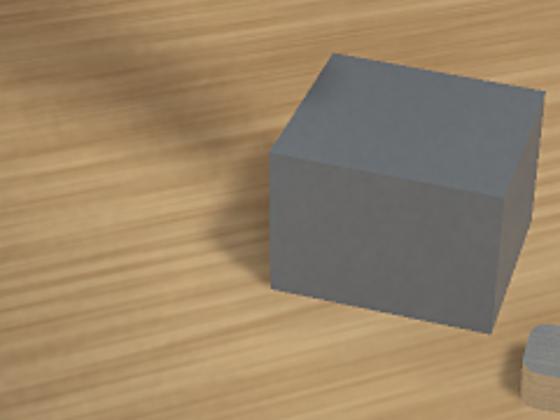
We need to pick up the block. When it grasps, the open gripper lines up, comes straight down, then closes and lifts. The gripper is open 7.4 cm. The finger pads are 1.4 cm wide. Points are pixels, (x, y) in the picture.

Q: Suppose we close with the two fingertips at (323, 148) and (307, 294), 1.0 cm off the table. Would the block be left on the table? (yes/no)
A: no
